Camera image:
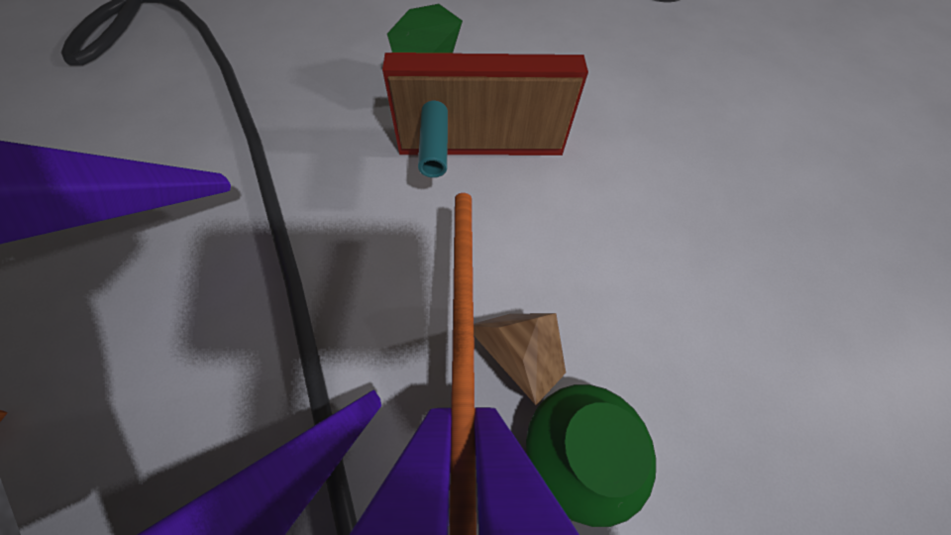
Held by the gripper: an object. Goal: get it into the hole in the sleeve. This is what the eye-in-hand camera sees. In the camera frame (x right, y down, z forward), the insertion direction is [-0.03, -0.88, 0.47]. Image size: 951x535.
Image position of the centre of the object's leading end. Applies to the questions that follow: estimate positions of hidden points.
[463, 198]
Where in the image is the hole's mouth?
[432, 168]
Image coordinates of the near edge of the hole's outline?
[432, 161]
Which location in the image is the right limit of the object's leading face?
[471, 198]
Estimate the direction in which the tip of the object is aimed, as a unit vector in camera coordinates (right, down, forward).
[-0.02, -0.86, 0.51]
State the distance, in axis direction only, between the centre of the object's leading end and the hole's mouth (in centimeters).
1.57 cm
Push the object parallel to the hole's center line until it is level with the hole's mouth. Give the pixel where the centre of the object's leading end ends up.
[462, 167]
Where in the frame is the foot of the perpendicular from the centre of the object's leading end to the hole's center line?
[431, 200]
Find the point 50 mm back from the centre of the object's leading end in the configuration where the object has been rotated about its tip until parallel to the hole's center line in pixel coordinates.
[464, 323]
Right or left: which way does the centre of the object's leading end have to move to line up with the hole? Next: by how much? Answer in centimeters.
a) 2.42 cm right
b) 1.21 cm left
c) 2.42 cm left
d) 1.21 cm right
b
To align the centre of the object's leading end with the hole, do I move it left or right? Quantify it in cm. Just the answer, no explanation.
Left, 1.21 cm
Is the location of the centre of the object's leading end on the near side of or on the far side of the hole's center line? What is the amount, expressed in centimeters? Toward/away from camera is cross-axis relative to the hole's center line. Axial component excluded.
Near side, 0.14 cm
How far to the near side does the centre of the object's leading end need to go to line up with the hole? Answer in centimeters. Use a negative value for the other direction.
-0.14
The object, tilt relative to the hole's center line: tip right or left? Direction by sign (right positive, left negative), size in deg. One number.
1
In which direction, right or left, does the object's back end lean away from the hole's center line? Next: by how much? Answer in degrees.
Left, 1°
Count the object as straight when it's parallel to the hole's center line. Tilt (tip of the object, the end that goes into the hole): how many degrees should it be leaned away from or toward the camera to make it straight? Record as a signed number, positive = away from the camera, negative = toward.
-3°
